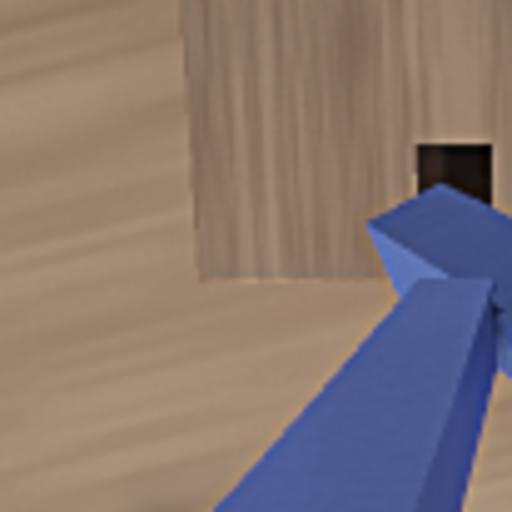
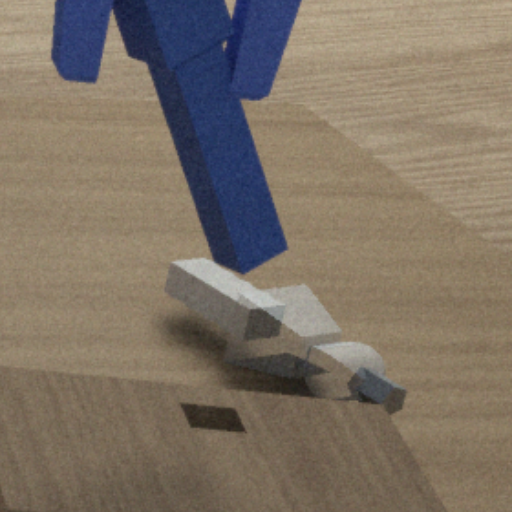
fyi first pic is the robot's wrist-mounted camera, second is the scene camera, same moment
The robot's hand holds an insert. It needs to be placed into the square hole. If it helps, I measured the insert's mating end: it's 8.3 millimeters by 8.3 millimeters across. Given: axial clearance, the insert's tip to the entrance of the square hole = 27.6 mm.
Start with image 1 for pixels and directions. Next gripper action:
Swing the insert's rear end 29° to the left, pivoting on its tip. Roll it 21° clockwise, as seen from its rear end. Then guide it straight in.
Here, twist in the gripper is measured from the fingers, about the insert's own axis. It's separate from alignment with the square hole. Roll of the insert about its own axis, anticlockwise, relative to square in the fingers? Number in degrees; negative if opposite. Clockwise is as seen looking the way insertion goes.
+21
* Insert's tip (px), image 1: (419, 239)
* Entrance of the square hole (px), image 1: (454, 180)
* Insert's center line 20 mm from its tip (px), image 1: (503, 289)
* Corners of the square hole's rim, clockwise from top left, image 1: (415, 143), (491, 143), (493, 216), (417, 217)
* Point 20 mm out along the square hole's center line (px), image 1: (429, 220)
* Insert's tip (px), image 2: (251, 255)
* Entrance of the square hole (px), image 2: (213, 417)
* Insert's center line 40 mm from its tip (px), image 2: (173, 21)
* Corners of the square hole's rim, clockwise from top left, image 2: (179, 402), (235, 408), (247, 433), (190, 427)
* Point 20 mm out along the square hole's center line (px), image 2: (241, 301)
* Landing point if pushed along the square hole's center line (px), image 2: (212, 417)
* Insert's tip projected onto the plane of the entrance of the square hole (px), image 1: (455, 180)
